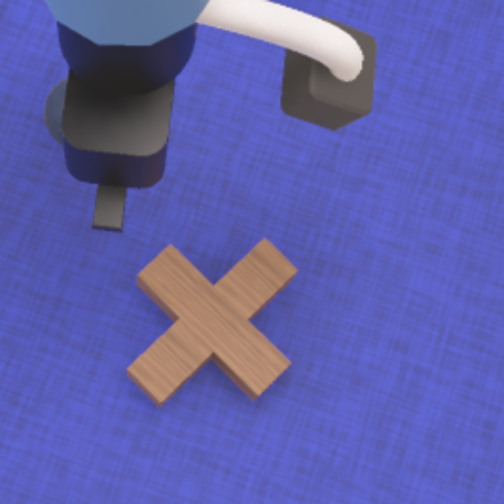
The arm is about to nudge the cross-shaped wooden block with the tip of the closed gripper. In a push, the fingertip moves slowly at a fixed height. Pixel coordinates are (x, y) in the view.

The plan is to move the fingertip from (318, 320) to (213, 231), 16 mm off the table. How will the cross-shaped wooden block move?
It slides, and turns counterclockwise by about 45° (seen from above).
